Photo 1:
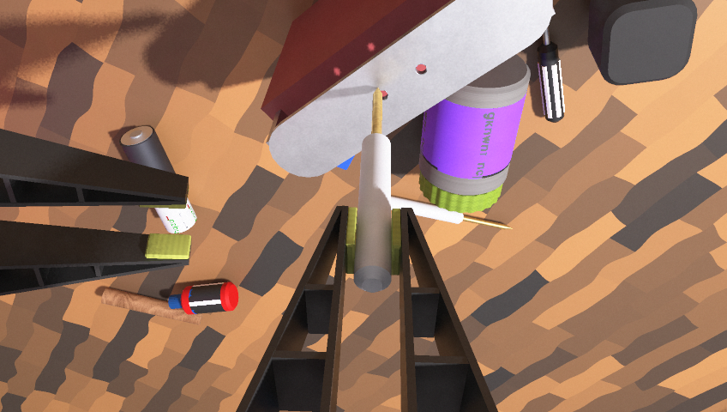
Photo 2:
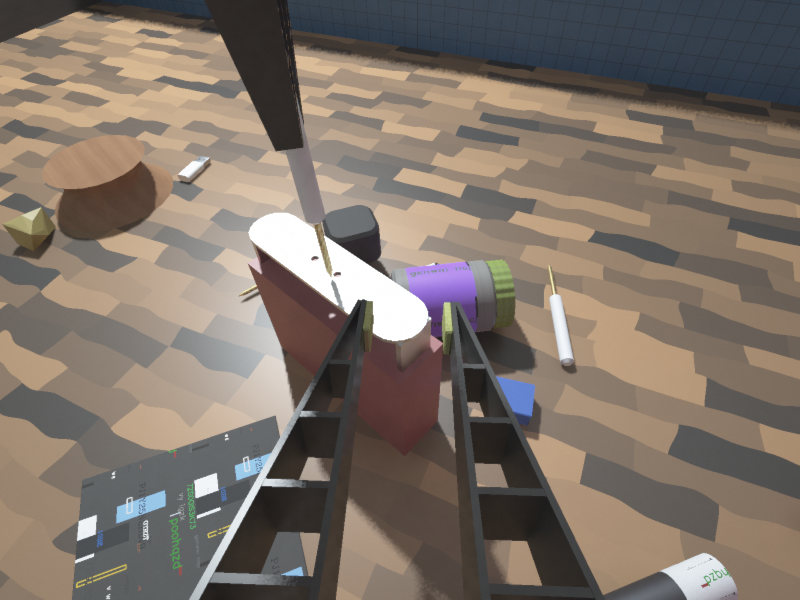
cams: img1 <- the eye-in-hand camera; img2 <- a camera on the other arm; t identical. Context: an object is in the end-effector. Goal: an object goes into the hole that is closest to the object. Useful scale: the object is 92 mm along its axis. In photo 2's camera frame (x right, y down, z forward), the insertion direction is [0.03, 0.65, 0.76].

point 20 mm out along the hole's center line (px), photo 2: (331, 243)
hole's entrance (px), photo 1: (382, 95)
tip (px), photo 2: (331, 277)
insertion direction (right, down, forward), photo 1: [0.07, -0.66, 0.74]
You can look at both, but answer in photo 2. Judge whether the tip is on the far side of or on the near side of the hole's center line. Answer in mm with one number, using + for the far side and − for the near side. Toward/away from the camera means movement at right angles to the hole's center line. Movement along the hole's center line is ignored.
-1.3
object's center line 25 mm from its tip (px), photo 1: (376, 126)
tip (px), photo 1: (377, 88)
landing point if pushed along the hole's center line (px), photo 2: (331, 277)
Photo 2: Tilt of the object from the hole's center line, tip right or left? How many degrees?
right, 2 degrees
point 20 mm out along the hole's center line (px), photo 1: (379, 127)
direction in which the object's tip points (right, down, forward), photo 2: [0.08, 0.67, 0.74]
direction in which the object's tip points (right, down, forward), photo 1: [0.03, -0.63, 0.77]
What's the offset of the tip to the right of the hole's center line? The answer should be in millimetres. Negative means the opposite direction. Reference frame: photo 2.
-3.1
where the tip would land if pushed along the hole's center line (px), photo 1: (377, 87)
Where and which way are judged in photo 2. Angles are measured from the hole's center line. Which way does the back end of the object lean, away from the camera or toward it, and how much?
Away from the camera, 2 degrees.
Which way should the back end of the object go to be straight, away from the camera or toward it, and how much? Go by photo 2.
Toward the camera, 2 degrees.
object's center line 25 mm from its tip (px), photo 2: (320, 236)
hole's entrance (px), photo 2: (337, 274)
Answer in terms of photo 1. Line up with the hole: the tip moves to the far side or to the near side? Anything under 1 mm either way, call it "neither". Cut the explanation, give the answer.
far side
